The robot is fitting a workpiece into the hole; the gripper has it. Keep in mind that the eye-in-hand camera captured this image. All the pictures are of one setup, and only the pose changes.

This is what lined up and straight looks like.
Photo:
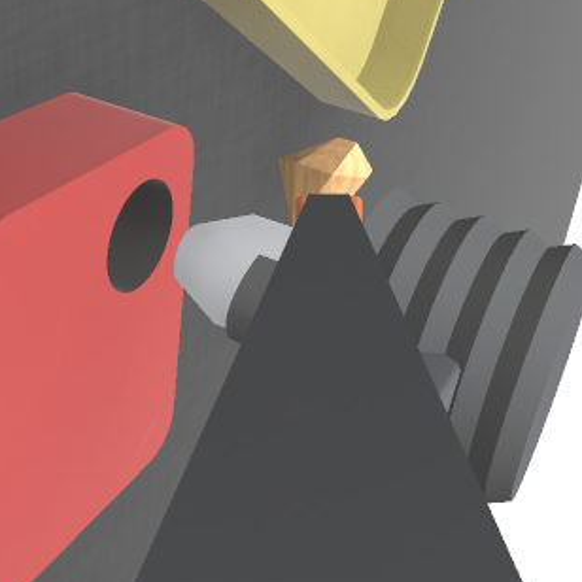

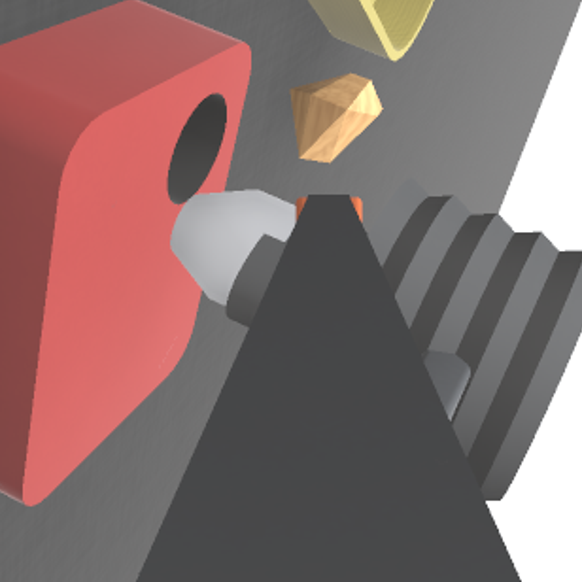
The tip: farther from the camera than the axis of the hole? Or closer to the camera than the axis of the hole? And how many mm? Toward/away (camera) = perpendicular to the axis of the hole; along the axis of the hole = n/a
closer, 8.1 mm

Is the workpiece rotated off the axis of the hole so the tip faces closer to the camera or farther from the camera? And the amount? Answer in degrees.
0°

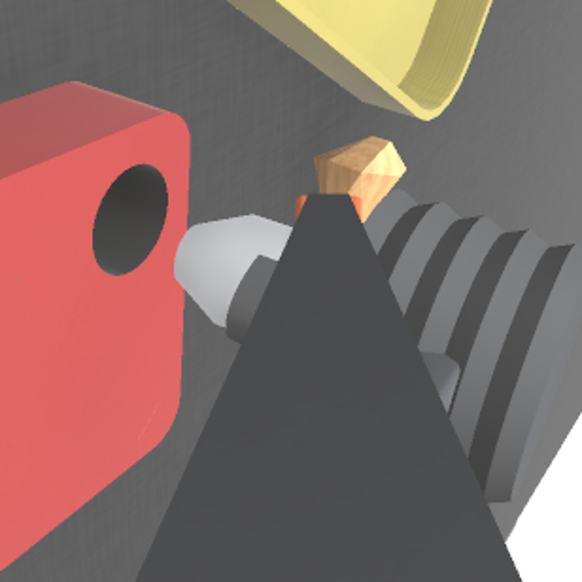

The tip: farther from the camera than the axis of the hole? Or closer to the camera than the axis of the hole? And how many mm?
closer, 1.3 mm

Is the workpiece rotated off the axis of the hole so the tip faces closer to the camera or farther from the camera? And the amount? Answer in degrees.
closer, 6°

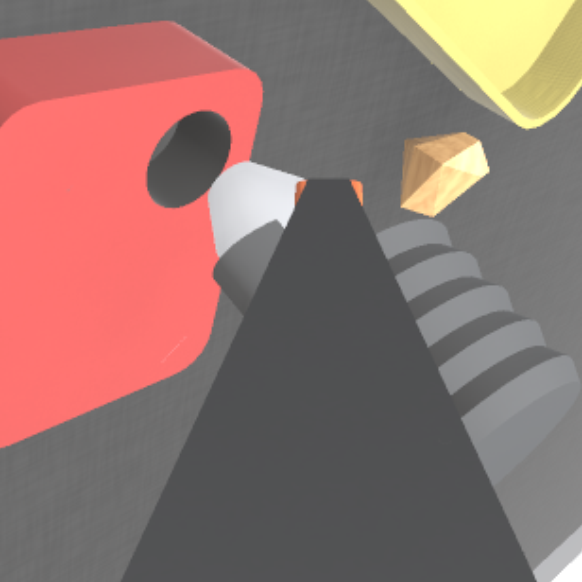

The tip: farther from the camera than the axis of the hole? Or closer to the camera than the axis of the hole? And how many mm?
closer, 9.4 mm

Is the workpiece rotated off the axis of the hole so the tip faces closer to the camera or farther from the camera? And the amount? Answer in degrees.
closer, 5°

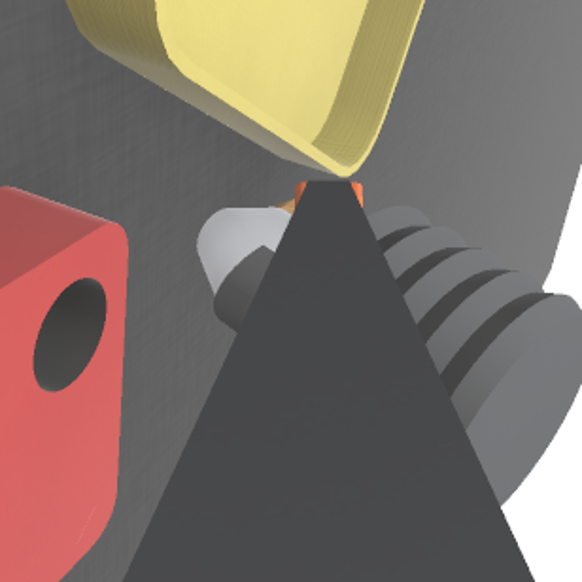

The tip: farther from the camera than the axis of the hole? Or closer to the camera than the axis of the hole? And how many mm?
farther, 7.9 mm

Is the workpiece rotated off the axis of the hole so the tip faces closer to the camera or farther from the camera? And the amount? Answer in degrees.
farther, 13°

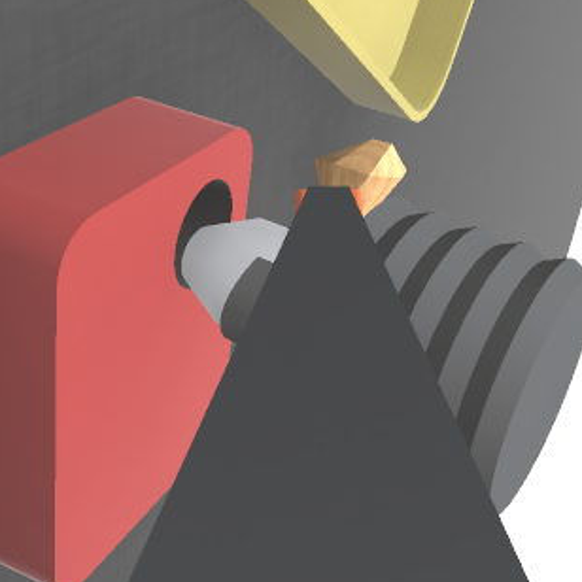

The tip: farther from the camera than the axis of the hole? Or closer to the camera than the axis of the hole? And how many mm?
closer, 5.2 mm

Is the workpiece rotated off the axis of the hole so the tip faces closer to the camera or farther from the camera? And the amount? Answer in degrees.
farther, 6°

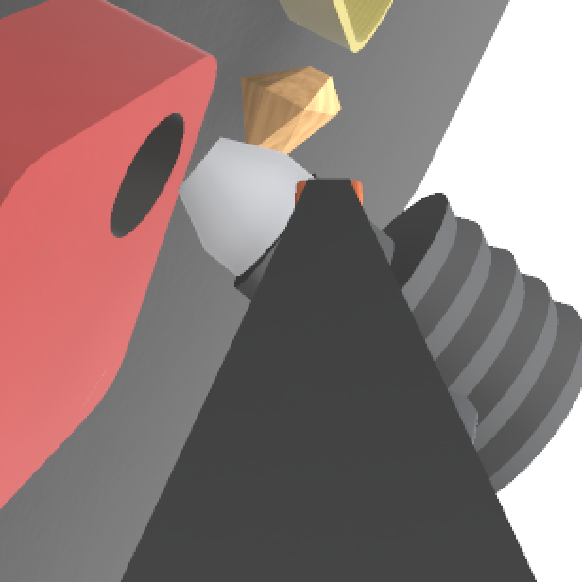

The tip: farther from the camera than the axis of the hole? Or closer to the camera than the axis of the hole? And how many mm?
farther, 3.1 mm

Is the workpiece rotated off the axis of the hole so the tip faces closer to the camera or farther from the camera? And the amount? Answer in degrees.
closer, 16°

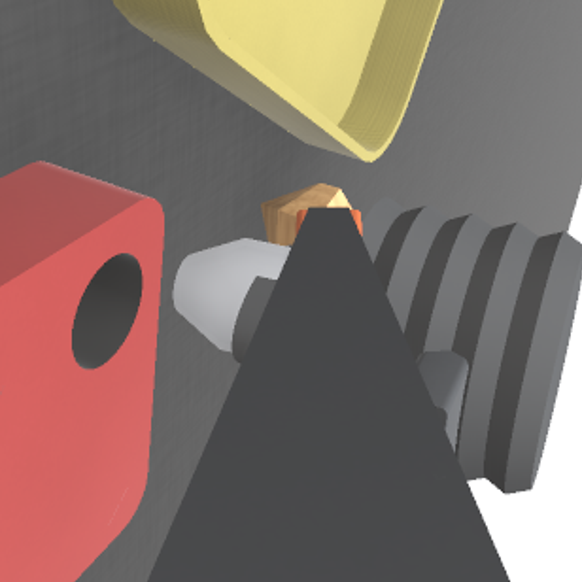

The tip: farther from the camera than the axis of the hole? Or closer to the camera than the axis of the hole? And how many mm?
farther, 5.5 mm

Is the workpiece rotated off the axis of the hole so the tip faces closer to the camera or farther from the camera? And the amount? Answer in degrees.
0°
